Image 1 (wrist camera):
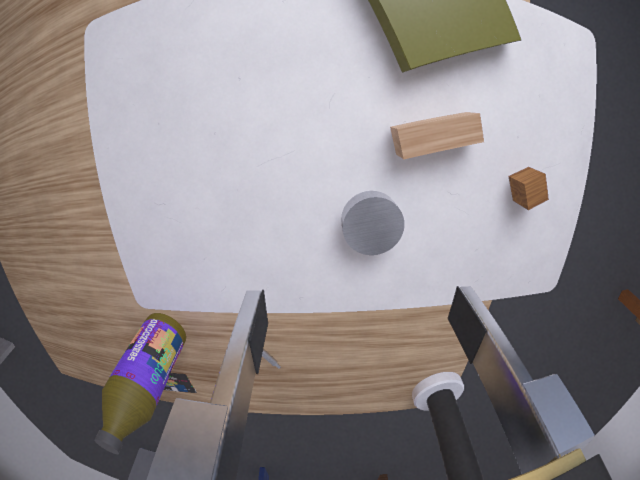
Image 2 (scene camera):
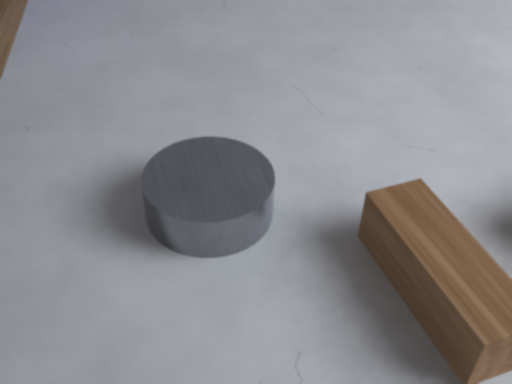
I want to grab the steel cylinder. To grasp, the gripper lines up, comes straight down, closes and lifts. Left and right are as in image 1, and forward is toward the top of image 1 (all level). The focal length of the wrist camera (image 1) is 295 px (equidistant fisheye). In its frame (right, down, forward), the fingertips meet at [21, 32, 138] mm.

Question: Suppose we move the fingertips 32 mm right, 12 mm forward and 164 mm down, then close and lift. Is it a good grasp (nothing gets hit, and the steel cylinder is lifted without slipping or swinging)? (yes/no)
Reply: no

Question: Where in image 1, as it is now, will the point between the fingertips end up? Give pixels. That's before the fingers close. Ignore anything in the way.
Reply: [373, 189]

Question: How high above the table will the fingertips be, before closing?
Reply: 9 mm
